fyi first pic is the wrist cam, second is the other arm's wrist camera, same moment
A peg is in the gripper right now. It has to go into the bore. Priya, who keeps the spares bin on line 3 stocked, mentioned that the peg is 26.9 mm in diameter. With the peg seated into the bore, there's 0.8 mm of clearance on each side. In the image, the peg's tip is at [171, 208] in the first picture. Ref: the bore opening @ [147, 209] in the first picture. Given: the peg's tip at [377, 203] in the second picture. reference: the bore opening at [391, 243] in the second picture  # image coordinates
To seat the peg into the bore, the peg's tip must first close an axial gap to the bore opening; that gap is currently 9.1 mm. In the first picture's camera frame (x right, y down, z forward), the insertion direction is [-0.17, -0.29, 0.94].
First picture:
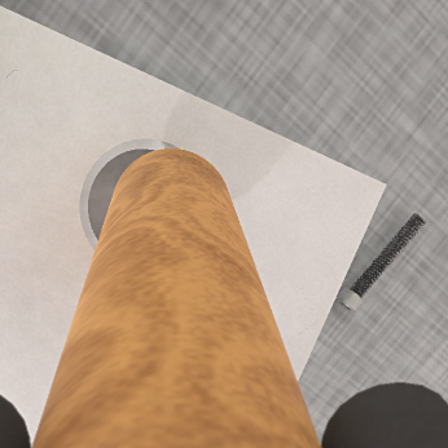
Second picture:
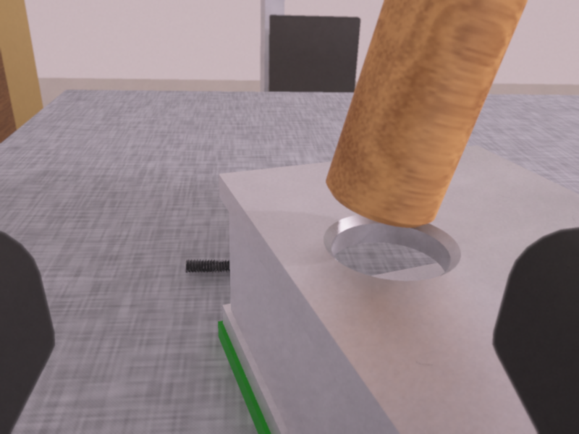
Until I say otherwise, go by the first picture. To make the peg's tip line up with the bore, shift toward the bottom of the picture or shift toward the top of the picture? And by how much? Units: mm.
Down, 0.8 mm

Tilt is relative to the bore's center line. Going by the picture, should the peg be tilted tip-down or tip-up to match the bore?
tip-down

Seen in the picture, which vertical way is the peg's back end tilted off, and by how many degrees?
Down, 11°

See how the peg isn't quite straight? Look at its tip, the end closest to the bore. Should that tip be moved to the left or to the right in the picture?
Left

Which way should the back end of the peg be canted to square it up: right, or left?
It should be canted right.
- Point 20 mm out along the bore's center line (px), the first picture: [157, 215]
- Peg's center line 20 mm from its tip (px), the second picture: [407, 123]
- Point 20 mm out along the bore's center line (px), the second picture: [401, 165]
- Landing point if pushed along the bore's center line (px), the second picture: [373, 237]
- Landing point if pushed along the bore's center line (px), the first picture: [166, 206]

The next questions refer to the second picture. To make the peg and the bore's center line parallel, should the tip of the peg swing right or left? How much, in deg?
Right, 13°

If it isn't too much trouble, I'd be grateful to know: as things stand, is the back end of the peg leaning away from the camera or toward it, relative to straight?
Away
